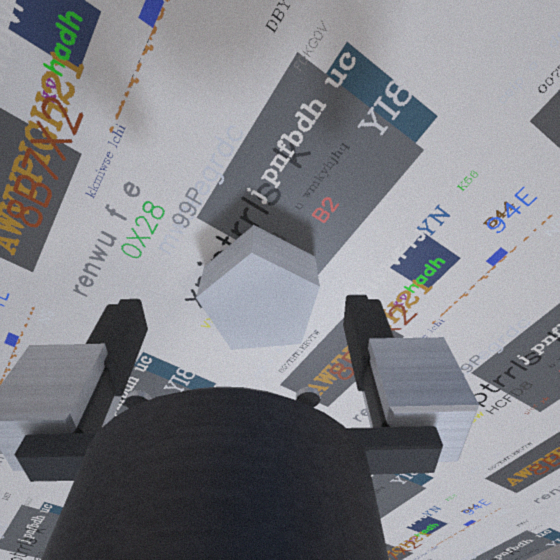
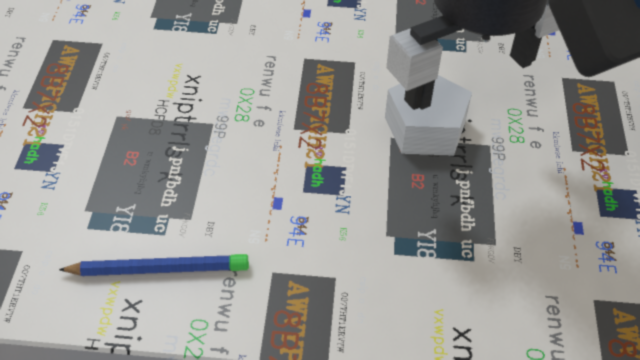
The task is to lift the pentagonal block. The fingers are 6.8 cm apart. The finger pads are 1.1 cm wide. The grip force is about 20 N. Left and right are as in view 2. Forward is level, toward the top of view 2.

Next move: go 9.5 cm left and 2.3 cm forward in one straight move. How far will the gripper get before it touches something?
All the way
